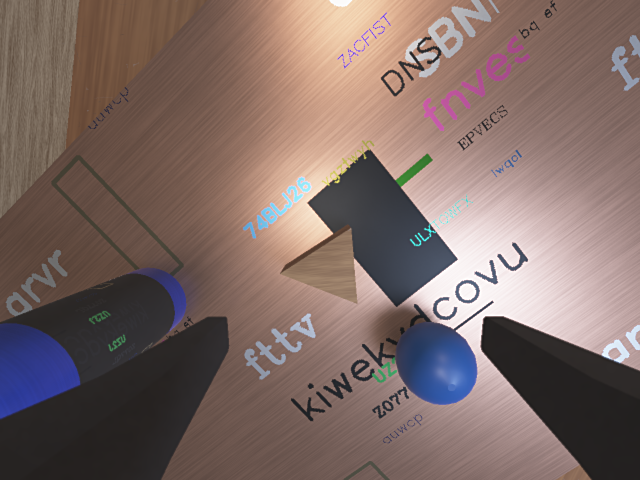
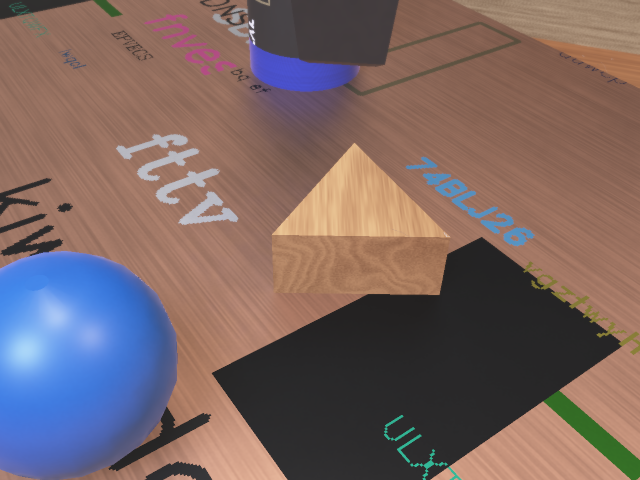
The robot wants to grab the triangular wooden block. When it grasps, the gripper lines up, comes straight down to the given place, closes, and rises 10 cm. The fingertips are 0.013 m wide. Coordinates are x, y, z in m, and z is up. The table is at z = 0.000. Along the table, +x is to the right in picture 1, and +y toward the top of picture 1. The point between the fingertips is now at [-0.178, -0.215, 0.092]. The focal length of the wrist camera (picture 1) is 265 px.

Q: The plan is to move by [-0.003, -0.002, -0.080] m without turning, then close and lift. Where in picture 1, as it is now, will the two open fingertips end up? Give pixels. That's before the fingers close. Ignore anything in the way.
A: [267, 273] and [404, 272]

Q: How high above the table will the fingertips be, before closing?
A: 0.012 m

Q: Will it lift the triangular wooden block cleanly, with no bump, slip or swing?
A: Yes

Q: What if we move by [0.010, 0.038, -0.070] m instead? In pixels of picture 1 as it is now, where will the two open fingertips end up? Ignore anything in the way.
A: [284, 214] and [436, 212]

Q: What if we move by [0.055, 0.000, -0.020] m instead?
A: [372, 310] and [585, 309]

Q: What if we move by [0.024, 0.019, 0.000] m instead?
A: [295, 281] and [559, 280]
